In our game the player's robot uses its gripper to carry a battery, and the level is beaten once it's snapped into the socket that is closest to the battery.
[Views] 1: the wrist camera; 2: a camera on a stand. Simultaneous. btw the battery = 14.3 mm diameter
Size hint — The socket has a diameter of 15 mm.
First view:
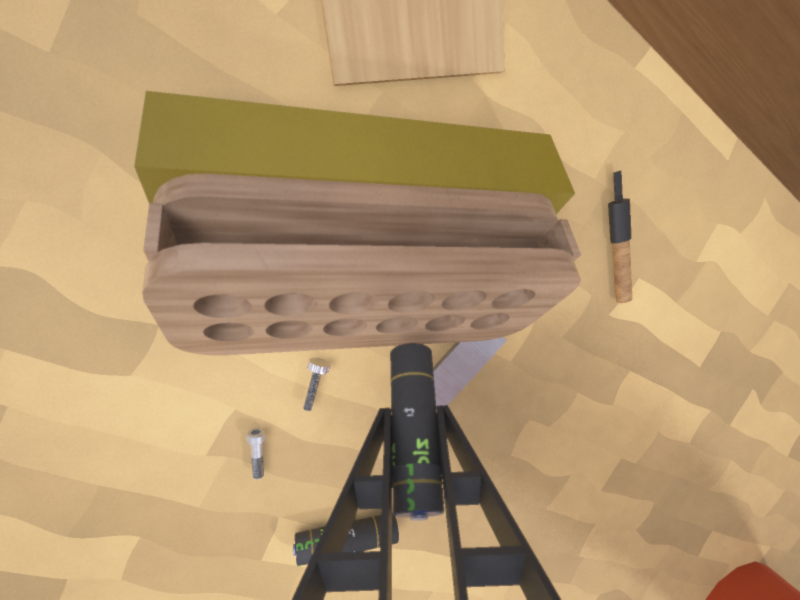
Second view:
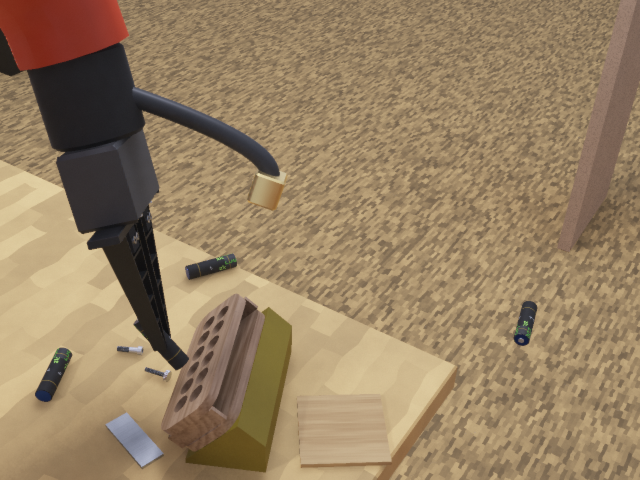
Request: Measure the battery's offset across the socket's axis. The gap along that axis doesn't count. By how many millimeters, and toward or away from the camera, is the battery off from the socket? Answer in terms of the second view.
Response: 2.9 mm toward the camera.
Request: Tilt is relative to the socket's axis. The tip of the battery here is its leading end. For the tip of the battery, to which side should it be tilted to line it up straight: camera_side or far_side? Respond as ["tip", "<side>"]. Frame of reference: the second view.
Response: ["tip", "far_side"]
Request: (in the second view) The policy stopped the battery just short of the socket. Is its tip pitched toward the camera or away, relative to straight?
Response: Its tip is pitched toward the camera.
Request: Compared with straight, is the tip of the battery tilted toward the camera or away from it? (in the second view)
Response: The tip is tilted 2° toward the camera.
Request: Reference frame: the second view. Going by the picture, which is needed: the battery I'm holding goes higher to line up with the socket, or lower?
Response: higher
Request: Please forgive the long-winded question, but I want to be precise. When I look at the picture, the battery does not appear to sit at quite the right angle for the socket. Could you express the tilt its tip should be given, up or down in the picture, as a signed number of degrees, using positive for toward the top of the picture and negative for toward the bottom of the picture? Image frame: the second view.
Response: +10°
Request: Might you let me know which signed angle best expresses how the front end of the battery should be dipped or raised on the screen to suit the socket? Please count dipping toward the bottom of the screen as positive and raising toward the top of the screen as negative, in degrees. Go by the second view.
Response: -10°
